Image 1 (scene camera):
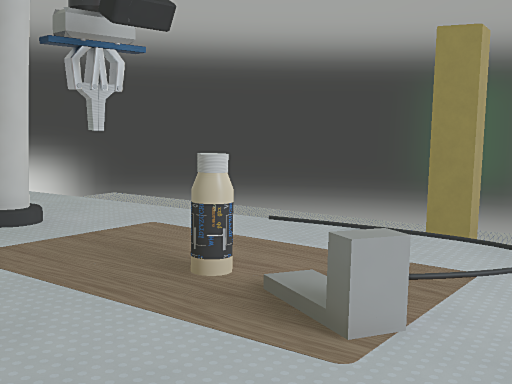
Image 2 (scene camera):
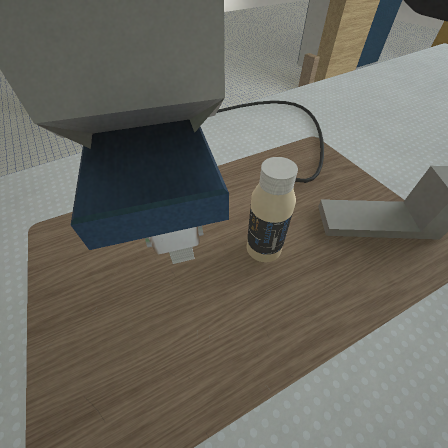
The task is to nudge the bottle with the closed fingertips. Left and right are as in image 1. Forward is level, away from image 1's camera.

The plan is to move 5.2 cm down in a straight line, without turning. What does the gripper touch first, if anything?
Nothing
